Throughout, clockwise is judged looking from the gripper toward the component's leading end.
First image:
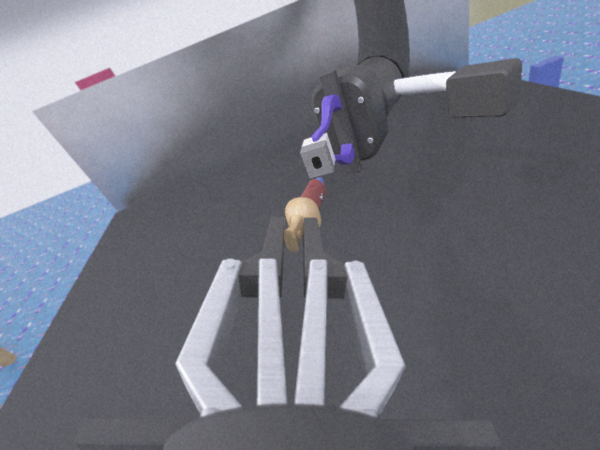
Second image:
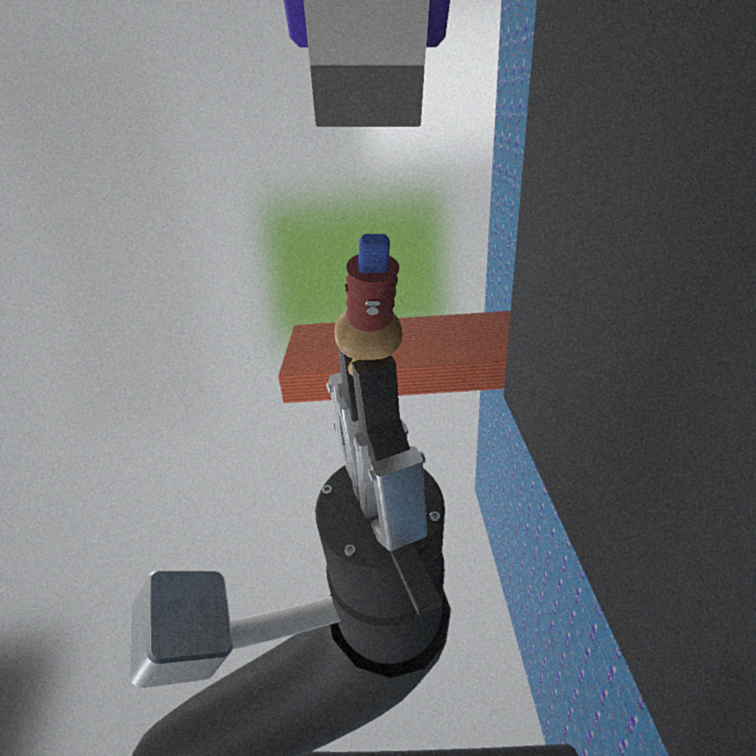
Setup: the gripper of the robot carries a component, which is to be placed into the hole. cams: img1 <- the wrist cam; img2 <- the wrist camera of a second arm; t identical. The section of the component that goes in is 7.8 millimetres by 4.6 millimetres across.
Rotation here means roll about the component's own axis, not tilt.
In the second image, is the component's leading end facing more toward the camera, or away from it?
Toward
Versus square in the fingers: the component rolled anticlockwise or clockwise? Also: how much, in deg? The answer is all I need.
Anticlockwise, 17°
